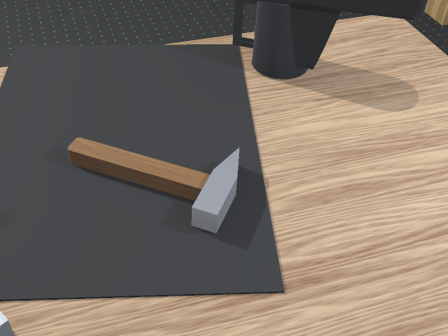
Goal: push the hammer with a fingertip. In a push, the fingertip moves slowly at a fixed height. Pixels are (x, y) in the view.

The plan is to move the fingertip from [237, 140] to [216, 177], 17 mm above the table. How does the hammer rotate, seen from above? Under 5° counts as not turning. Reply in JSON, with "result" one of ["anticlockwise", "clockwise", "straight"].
{"result": "clockwise"}
